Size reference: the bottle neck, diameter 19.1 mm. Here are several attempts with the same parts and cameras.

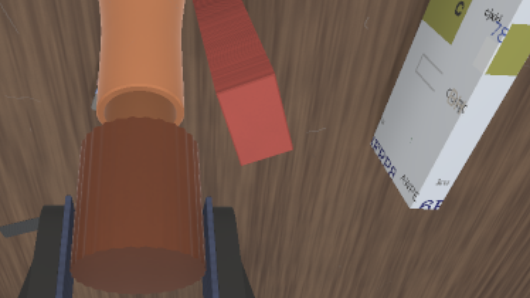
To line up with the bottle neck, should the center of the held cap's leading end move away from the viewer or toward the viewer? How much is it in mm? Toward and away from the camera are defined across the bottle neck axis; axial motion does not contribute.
0.0 mm
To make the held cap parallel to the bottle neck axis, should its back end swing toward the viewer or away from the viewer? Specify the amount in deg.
0.0°
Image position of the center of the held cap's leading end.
(140, 153)
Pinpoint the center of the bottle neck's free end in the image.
(140, 114)
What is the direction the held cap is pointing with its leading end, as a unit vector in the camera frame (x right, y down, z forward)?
[-0.03, -0.86, 0.51]

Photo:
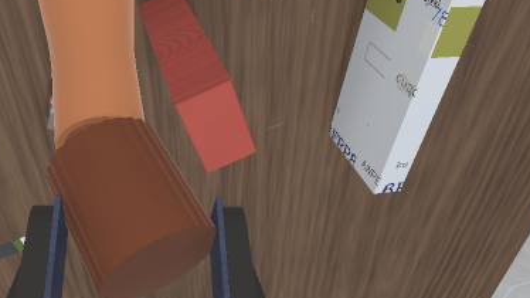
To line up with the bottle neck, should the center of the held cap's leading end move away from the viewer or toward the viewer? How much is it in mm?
Away, 0.3 mm
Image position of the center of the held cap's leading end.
(103, 159)
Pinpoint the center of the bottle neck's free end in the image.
(102, 144)
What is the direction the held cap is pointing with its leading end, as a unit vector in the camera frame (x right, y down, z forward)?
[-0.47, -0.76, 0.45]

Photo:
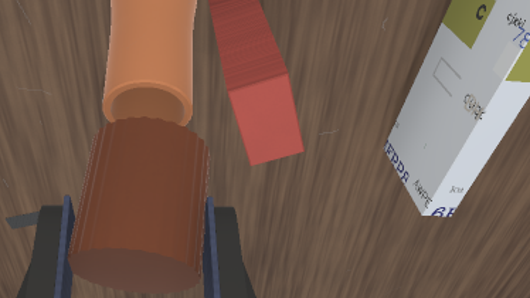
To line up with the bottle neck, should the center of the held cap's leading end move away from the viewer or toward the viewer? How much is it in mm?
Toward, 2.0 mm
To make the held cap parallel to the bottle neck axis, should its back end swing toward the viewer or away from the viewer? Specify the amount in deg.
Toward, 1.3°
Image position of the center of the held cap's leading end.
(151, 152)
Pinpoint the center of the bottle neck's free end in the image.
(147, 111)
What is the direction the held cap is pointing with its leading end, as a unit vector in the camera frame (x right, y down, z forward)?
[0.09, -0.87, 0.49]

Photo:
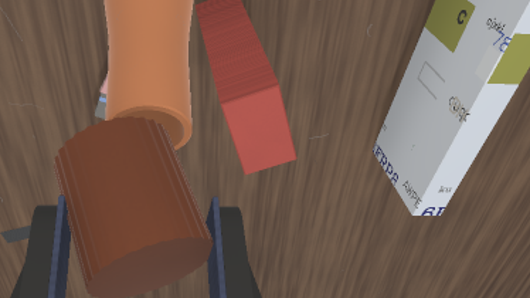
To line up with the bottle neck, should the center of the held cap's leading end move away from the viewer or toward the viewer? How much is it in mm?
Away, 2.5 mm
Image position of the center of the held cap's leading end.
(113, 155)
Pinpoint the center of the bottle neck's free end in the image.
(148, 132)
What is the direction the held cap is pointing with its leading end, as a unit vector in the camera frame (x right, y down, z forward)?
[-0.34, -0.82, 0.46]

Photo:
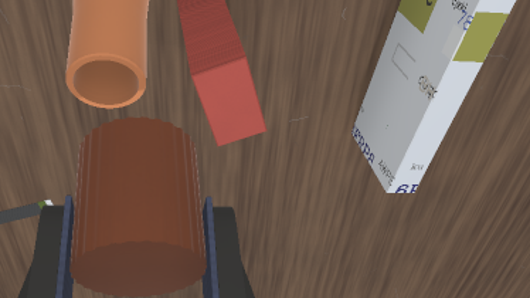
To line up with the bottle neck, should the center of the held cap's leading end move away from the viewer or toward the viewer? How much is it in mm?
Away, 4.9 mm
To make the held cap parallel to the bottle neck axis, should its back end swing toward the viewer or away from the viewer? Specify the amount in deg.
Away, 3.4°
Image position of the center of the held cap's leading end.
(138, 155)
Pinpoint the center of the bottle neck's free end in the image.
(106, 83)
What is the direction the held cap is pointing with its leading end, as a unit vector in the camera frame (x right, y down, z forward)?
[-0.06, -0.83, 0.56]

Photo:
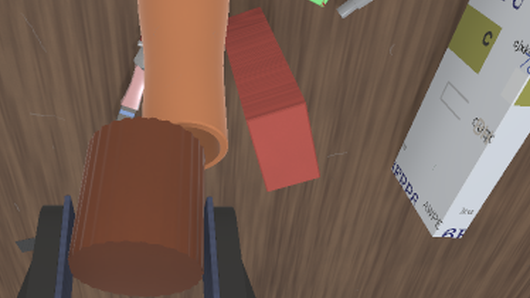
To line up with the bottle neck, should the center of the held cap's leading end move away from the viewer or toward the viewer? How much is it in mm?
Away, 2.9 mm
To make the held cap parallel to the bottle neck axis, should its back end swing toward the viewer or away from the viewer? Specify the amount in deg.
Away, 1.7°
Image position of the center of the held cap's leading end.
(146, 155)
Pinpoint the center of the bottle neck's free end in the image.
(184, 149)
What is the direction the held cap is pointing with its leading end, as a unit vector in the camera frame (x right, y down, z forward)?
[0.04, -0.83, 0.56]

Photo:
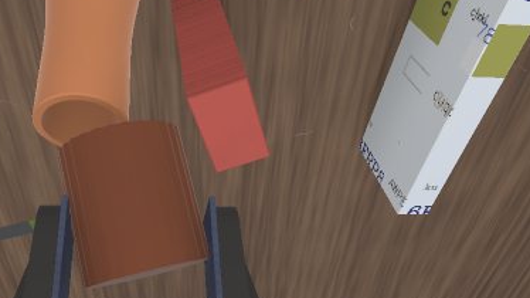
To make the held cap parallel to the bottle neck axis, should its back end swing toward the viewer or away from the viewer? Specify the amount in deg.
Toward, 16.0°
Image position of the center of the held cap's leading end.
(119, 144)
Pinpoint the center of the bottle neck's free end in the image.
(81, 125)
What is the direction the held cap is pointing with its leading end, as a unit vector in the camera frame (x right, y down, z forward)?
[-0.24, -0.95, 0.21]

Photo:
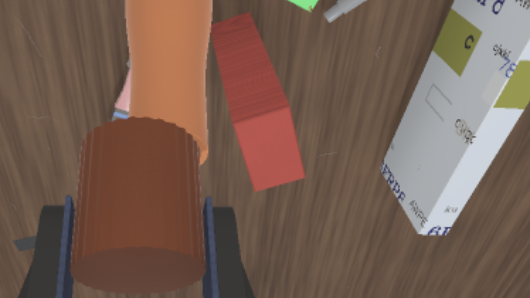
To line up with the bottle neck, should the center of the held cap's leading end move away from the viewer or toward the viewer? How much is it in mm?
Away, 10.5 mm
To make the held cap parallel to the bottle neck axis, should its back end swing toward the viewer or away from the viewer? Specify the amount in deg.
Toward, 1.2°
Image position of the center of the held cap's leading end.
(140, 153)
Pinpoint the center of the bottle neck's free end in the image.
(167, 154)
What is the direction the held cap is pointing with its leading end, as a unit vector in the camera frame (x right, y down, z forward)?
[-0.03, -0.86, 0.51]
